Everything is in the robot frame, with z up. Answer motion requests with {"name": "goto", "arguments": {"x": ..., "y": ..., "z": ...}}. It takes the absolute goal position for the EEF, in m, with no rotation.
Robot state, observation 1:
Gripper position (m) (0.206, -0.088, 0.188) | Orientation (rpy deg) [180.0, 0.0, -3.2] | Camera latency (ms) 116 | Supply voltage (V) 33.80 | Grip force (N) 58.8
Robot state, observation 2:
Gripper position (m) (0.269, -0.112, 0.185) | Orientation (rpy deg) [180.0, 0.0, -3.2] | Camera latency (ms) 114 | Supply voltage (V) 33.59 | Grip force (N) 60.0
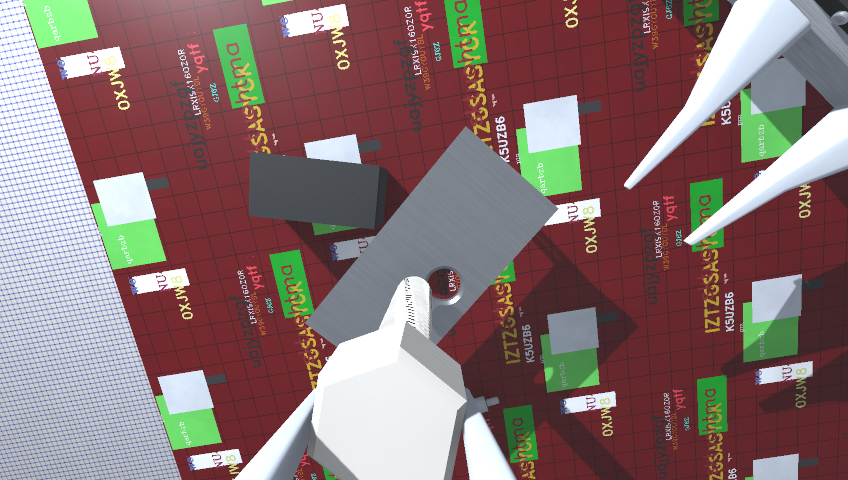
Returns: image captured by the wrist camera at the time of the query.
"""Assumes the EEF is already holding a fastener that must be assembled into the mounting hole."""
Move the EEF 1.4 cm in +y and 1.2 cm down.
{"name": "goto", "arguments": {"x": 0.269, "y": -0.098, "z": 0.173}}
